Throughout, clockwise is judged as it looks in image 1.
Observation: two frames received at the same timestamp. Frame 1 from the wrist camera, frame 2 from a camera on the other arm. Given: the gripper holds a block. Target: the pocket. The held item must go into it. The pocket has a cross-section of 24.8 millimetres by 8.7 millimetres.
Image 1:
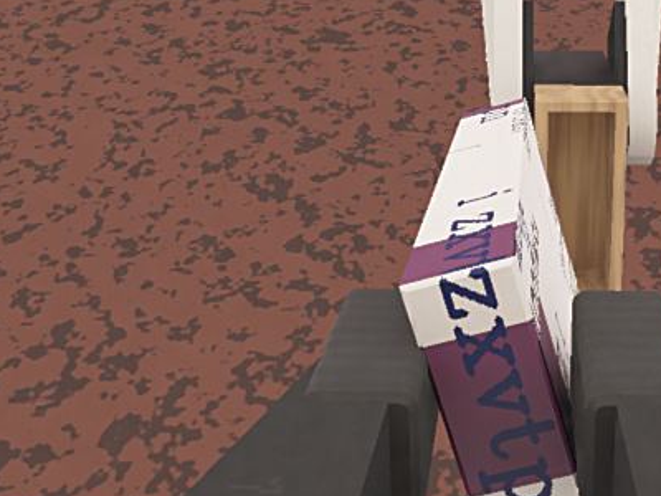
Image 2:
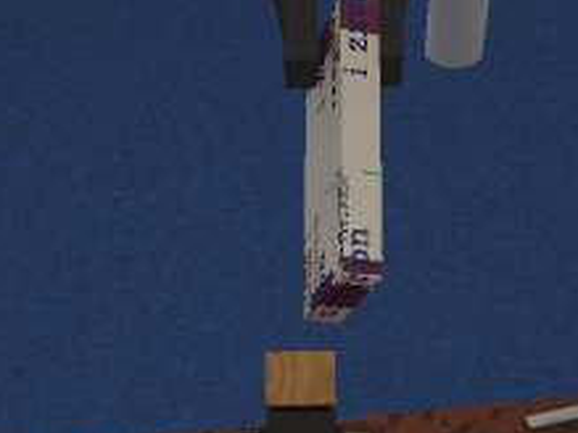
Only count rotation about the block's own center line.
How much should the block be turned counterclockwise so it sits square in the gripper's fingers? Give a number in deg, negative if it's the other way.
-16
